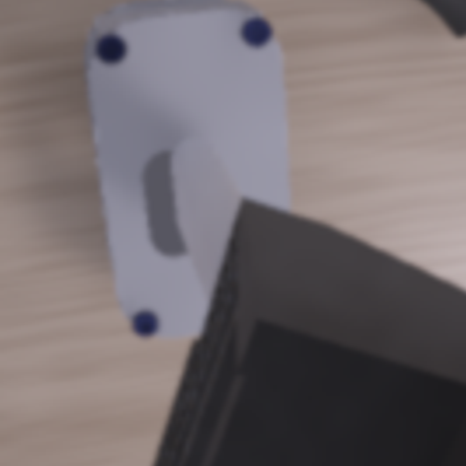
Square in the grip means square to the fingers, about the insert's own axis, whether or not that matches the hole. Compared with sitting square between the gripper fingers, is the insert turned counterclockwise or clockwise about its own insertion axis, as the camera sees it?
Counterclockwise

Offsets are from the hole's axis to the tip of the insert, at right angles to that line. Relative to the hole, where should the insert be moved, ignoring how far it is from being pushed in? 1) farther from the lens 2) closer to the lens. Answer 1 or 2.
1

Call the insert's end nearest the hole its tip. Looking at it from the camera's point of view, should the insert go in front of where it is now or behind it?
behind

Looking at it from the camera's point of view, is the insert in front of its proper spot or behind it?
front

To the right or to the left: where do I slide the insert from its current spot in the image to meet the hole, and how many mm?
To the left, 6.2 mm

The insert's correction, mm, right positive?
-6.2 mm
